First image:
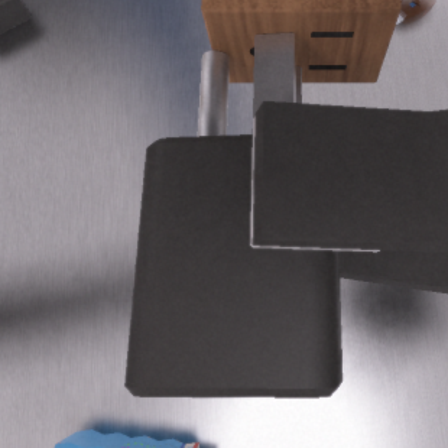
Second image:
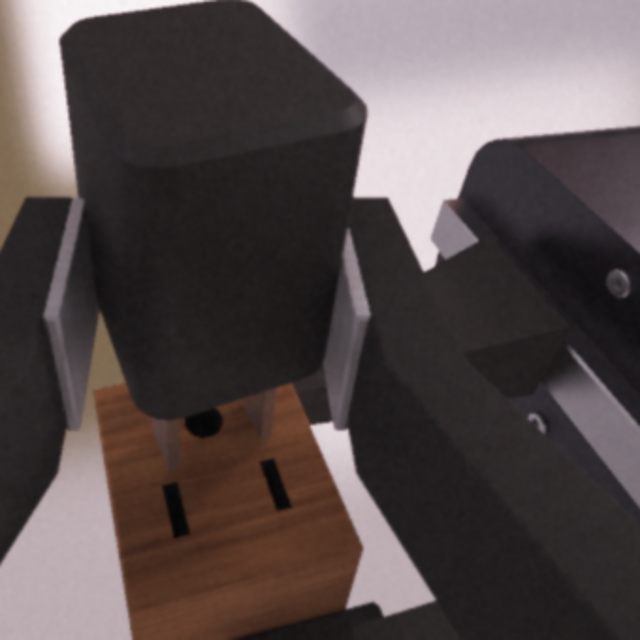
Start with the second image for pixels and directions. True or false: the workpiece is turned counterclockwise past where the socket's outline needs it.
True
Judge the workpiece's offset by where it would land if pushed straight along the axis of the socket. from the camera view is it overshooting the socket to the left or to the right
to the left
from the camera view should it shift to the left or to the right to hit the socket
to the right
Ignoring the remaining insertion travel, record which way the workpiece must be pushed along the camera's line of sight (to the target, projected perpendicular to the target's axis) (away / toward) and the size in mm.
Toward, 8.1 mm
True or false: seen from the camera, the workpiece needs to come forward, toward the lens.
True
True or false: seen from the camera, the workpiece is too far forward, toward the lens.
False
